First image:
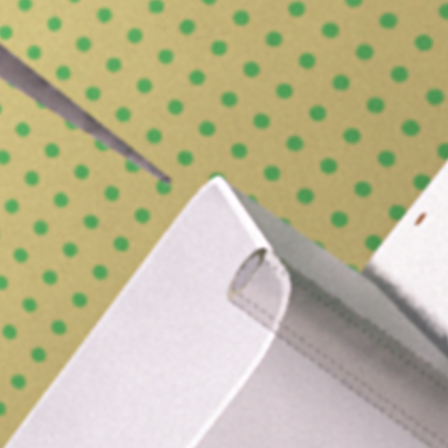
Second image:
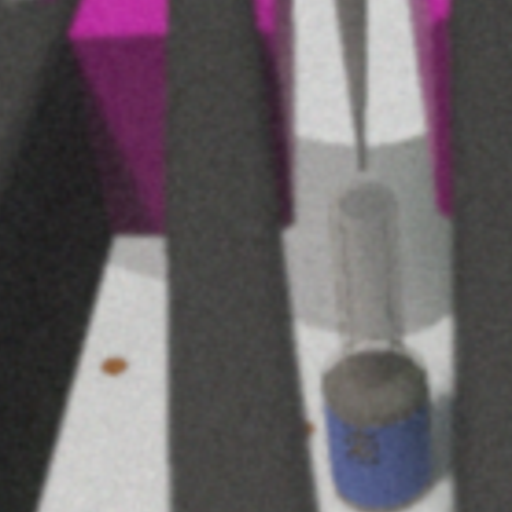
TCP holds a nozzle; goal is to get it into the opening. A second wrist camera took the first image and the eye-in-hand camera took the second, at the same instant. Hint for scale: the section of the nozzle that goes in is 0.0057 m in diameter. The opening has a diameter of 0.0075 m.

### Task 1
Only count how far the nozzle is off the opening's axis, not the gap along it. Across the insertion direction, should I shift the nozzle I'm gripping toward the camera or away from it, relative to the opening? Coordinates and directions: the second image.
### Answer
I should shift it away from the camera.
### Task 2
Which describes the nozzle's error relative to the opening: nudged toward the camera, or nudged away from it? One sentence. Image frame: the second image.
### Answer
It's nudged toward the camera.
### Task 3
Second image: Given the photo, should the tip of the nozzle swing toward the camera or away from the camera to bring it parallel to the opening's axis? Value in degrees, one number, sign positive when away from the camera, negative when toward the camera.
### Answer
0
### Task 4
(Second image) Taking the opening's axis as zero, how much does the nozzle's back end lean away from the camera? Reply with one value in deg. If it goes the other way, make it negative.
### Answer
0
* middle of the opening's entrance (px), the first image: [245, 272]
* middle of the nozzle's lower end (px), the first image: [170, 182]
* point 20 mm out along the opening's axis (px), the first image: [146, 201]
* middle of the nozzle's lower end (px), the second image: [362, 169]
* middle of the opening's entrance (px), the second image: [362, 203]
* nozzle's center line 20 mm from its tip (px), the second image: [355, 64]
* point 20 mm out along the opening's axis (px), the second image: [355, 112]
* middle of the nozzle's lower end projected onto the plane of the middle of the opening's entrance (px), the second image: [369, 264]
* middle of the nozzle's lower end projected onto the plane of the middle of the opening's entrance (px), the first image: [282, 261]
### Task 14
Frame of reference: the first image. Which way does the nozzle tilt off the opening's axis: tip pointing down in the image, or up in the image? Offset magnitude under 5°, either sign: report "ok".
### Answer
ok
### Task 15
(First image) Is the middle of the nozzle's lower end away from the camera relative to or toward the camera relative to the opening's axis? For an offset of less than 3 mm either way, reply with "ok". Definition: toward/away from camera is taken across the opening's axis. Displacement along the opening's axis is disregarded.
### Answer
toward
